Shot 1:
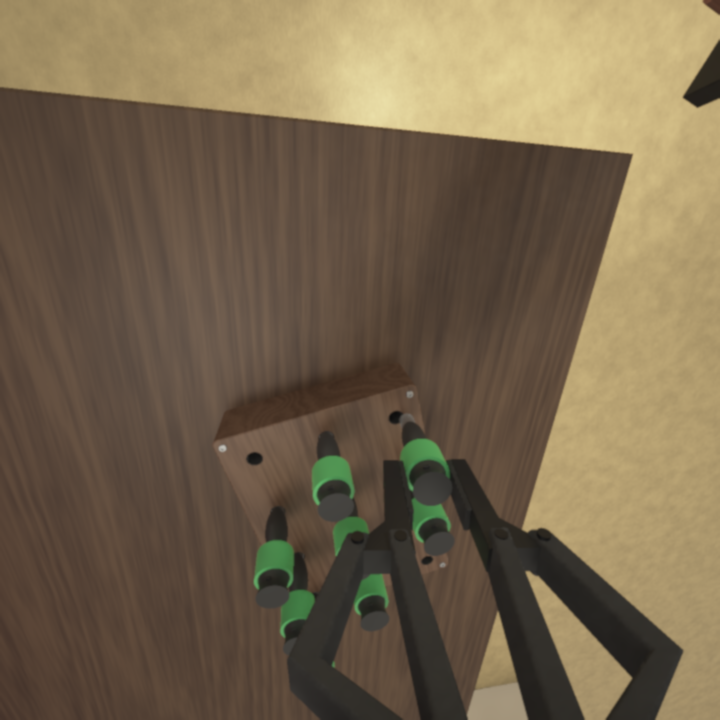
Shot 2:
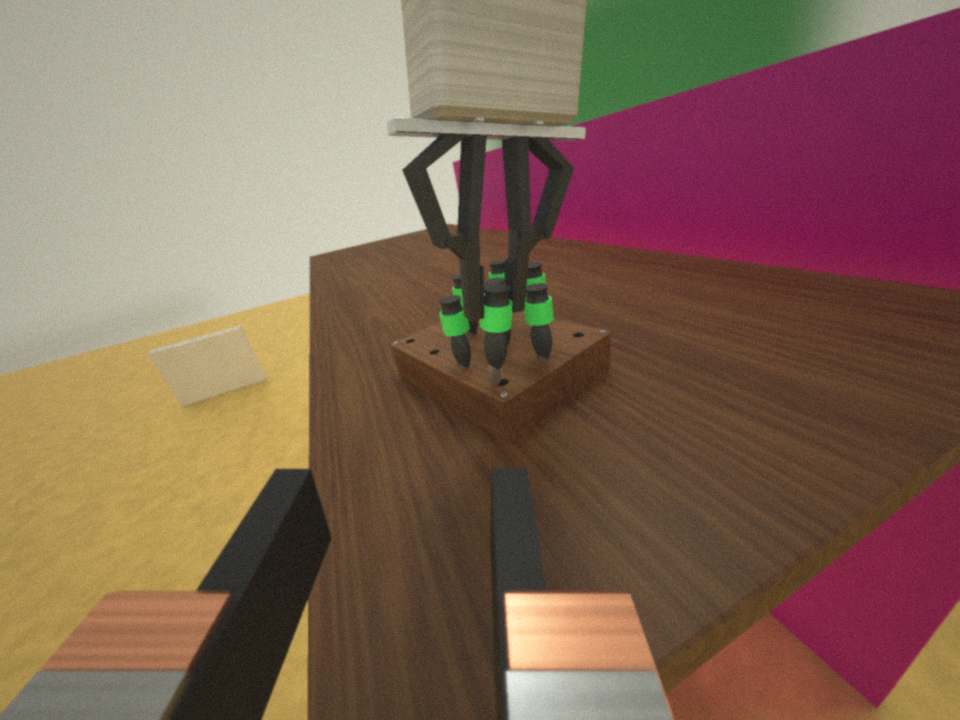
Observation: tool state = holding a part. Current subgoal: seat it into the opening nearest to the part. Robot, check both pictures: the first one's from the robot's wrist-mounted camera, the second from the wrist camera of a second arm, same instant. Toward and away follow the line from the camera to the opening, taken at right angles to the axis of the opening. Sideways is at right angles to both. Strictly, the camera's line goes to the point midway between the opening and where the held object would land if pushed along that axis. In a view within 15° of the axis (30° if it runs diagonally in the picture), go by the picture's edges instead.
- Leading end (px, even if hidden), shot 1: (405, 417)
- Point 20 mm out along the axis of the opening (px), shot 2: (497, 358)
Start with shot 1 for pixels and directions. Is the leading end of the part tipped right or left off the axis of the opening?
Right
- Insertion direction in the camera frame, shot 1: [-0.17, -0.37, 0.91]
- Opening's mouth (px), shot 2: (501, 382)
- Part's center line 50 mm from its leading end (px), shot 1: (421, 460)
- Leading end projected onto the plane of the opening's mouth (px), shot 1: (405, 416)
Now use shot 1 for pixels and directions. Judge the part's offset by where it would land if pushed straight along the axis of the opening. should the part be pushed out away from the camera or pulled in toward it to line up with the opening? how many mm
pulled in toward the camera, 2.7 mm
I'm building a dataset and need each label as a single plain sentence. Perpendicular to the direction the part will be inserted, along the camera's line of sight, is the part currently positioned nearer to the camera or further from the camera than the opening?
It is positioned further from the camera.
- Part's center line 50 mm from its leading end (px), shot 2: (495, 321)
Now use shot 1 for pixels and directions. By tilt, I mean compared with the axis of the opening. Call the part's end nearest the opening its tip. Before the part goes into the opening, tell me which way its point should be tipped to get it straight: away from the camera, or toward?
Toward
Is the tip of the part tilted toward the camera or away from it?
away
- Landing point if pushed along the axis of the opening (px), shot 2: (494, 385)
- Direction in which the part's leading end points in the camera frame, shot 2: [0.01, 0.87, 0.49]
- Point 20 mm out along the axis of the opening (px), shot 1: (405, 435)
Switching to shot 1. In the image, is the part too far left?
No
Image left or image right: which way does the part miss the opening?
Image right
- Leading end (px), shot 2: (494, 384)
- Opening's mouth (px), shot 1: (396, 417)
